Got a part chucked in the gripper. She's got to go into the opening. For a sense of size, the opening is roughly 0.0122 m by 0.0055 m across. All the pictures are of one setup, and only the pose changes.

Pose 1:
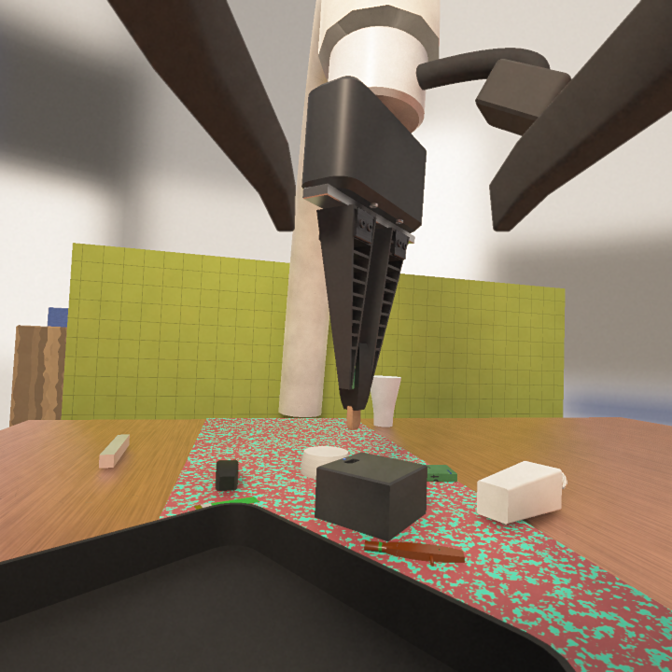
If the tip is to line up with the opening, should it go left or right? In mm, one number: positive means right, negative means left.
-0.1
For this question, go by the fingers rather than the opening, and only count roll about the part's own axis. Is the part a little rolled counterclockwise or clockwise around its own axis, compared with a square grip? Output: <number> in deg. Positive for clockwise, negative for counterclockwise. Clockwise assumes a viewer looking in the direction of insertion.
0
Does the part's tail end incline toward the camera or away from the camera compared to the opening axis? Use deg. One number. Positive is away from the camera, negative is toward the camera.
0
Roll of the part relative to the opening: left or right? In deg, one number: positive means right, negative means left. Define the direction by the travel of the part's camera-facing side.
0
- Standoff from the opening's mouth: 20.2 mm

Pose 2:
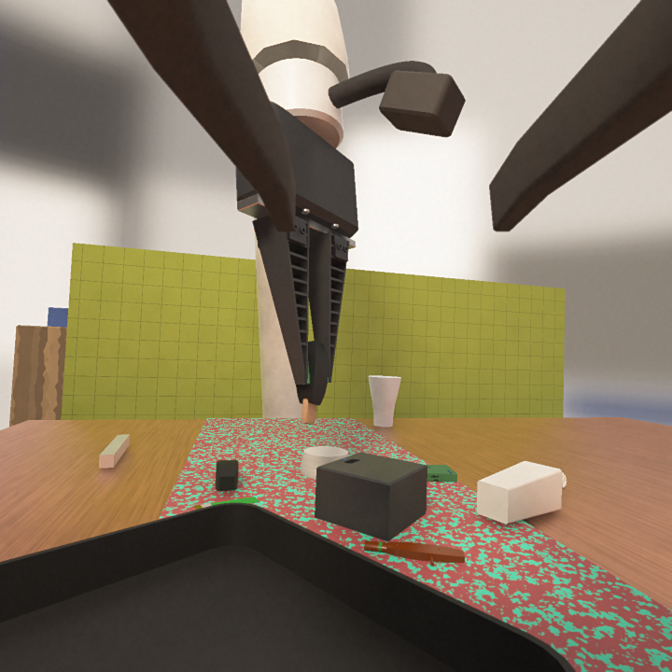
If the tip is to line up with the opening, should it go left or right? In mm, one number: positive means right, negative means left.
+28.7
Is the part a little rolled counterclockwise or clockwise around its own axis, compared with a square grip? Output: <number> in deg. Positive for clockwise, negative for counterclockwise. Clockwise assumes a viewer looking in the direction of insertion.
-1
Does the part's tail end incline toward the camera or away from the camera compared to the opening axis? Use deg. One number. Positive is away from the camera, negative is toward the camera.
+18
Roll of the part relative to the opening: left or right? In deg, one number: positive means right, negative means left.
+1
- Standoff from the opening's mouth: 22.2 mm

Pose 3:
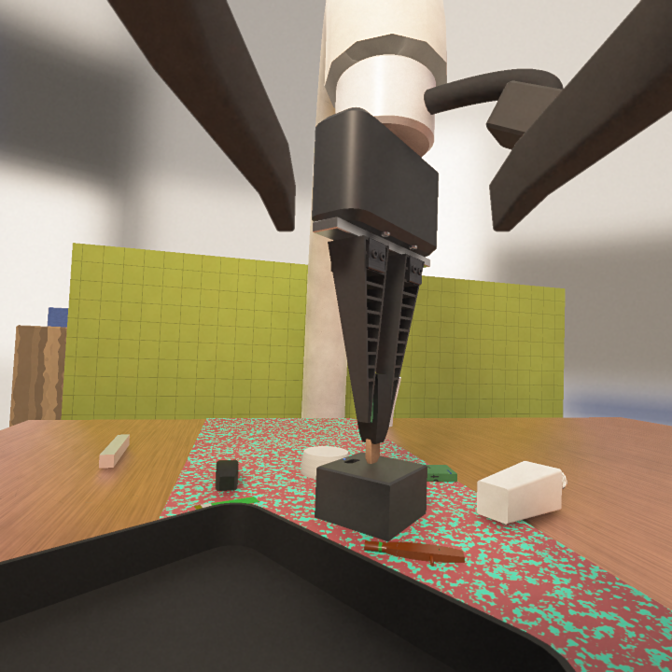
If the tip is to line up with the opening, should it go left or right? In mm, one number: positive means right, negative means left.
-12.7
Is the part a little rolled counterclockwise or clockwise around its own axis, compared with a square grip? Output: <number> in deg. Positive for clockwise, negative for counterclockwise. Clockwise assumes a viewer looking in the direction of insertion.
0
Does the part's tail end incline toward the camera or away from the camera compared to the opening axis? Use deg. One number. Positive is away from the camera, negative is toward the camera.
0
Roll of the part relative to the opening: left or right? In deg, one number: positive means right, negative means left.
-3
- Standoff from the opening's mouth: 1.3 mm

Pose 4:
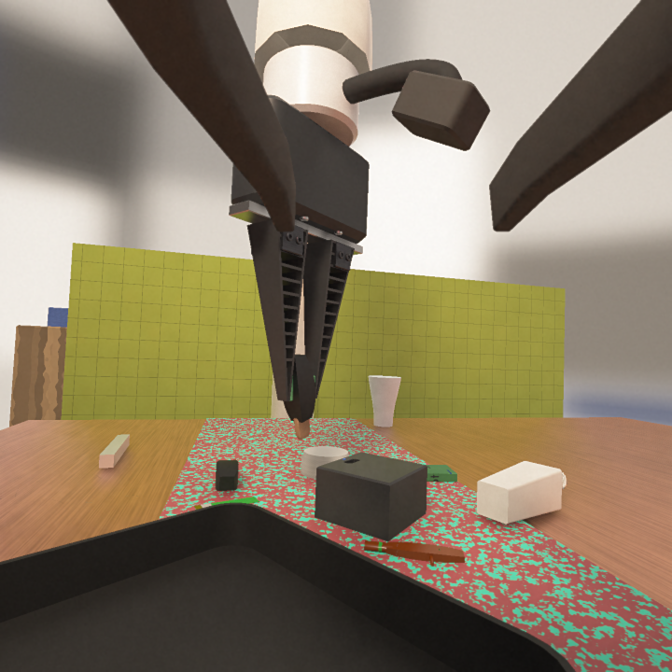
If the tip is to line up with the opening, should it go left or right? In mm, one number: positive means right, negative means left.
+32.0
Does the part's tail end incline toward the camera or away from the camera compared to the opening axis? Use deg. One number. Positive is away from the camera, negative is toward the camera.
-11
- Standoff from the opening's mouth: 12.0 mm

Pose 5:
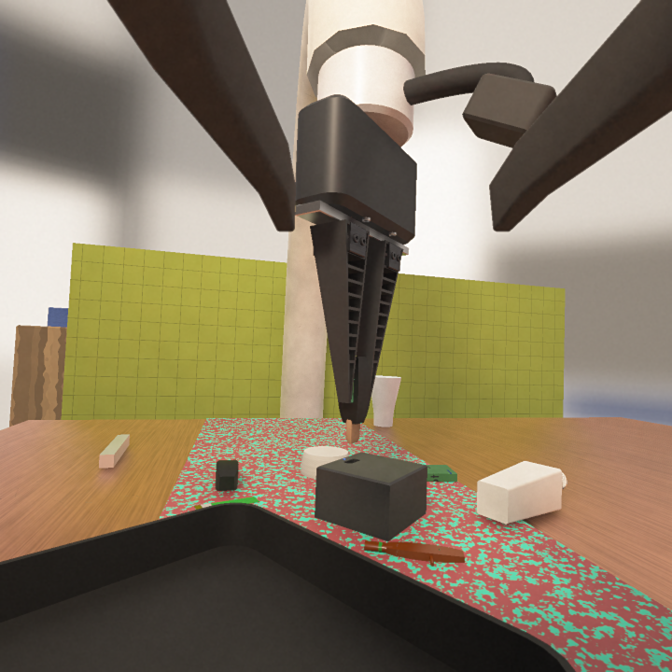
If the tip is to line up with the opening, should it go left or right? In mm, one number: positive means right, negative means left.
0.0
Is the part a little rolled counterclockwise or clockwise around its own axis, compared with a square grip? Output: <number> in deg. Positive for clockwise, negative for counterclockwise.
0
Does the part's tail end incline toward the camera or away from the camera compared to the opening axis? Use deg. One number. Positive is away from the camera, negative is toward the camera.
0
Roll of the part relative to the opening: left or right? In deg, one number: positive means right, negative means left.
0
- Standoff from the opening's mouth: 11.7 mm
